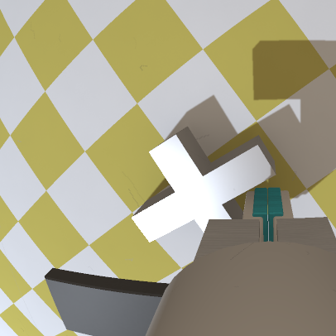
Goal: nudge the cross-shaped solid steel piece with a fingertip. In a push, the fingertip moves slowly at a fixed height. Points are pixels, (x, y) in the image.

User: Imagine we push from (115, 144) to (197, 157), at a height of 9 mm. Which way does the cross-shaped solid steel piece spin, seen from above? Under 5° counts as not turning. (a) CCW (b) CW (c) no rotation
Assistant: b
